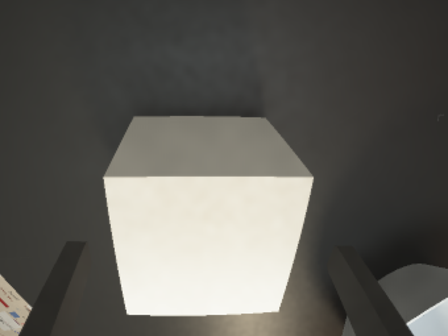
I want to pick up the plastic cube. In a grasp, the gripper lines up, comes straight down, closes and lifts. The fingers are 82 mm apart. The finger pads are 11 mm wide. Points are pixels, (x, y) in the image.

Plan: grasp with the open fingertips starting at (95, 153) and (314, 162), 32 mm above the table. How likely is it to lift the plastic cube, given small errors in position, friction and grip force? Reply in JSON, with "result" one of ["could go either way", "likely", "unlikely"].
{"result": "likely"}
